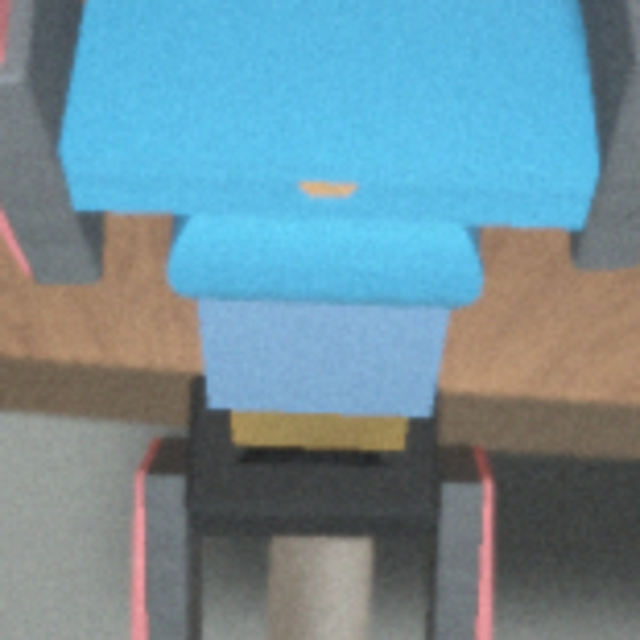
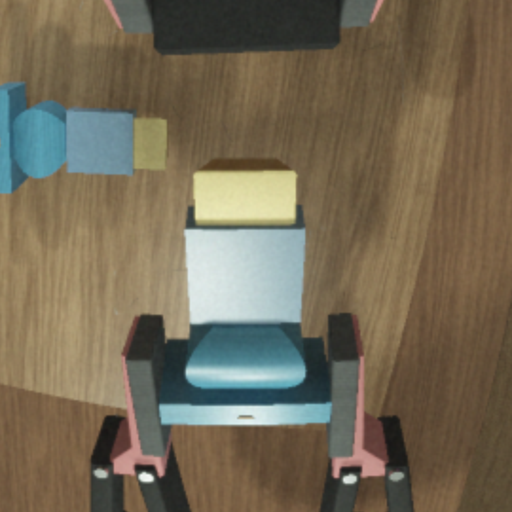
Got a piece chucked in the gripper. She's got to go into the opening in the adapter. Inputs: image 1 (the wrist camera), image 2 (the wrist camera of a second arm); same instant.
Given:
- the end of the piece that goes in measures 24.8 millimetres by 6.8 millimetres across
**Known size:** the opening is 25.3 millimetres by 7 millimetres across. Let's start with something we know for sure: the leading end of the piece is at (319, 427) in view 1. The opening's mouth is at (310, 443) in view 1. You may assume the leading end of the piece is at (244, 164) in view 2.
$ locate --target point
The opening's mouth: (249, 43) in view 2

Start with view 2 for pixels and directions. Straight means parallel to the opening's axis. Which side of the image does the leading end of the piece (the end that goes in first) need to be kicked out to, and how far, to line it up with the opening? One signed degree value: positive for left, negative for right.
2°
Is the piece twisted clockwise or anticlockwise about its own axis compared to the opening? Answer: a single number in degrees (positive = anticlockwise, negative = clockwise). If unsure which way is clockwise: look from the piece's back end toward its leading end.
-1
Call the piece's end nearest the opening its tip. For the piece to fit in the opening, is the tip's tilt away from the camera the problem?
No
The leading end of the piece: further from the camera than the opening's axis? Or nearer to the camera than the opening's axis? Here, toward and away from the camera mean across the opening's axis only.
nearer
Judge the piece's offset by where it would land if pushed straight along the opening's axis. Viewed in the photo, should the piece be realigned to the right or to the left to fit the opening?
Right
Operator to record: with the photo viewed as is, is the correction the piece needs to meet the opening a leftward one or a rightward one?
Rightward
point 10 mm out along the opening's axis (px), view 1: (308, 424)
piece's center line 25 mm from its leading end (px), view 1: (322, 343)
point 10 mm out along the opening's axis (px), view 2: (251, 83)
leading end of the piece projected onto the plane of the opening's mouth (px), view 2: (240, 49)
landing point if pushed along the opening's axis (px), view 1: (323, 482)
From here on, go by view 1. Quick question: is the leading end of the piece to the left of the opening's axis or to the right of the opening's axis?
right
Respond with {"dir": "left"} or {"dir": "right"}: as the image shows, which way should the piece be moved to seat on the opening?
{"dir": "left"}
